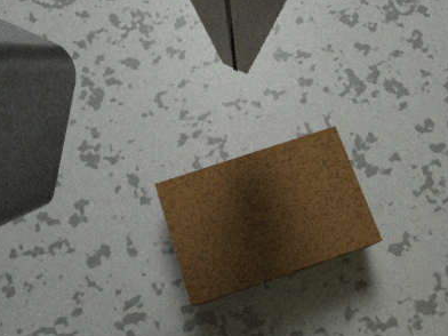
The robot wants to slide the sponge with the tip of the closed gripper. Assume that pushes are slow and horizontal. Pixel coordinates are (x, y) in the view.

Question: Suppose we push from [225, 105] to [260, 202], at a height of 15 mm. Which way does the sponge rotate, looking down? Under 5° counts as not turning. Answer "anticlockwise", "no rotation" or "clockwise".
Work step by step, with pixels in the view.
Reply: In the view, it goes mostly down.
The center of mass is at [265, 217].
The push's line passes through the center of mass.
Pushing down, through the center of mass, slides it with almost no turn.
Answer: no rotation
